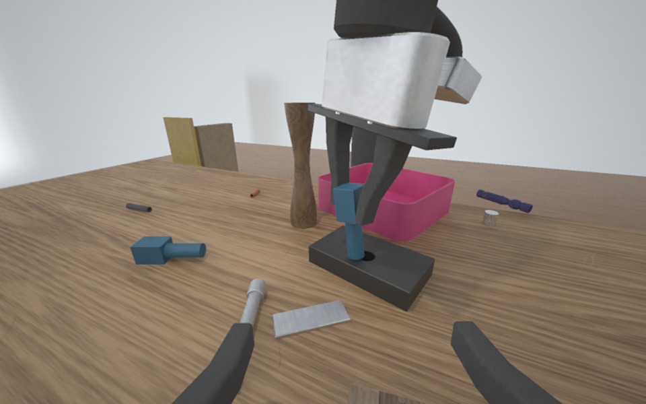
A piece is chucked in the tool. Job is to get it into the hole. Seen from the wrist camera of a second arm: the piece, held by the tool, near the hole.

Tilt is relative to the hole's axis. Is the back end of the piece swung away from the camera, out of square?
Yes
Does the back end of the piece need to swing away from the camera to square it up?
No
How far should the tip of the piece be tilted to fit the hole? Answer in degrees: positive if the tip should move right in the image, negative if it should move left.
-8°
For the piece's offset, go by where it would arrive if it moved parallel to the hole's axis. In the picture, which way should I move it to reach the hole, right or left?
right
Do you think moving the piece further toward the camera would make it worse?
Yes
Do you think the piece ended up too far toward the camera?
Yes
